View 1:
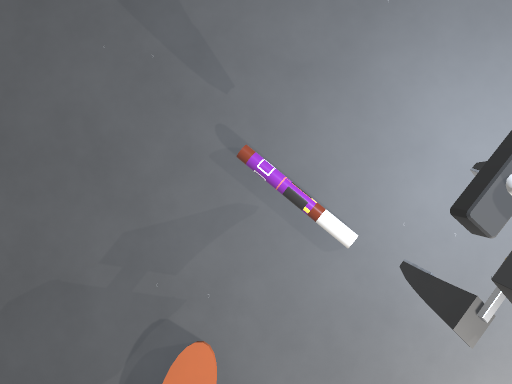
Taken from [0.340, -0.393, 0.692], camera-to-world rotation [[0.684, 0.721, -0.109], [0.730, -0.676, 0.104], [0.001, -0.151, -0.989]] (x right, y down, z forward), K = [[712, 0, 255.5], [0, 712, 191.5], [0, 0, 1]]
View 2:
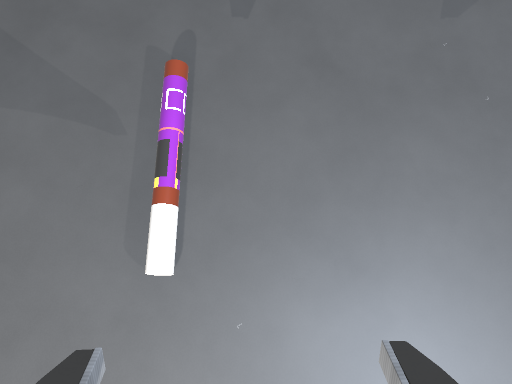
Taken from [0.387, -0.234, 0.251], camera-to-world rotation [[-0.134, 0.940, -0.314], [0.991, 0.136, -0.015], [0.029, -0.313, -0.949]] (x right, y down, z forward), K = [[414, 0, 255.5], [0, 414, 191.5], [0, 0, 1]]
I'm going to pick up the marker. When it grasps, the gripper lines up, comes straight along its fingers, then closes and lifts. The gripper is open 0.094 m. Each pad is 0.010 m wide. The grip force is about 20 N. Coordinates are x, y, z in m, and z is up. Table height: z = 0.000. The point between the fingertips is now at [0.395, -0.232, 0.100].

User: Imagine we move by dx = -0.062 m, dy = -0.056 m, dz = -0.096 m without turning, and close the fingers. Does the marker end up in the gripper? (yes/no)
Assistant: yes

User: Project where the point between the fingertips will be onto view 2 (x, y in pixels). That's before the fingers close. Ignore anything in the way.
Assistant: [167, 224]

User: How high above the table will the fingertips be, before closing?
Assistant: 0.003 m
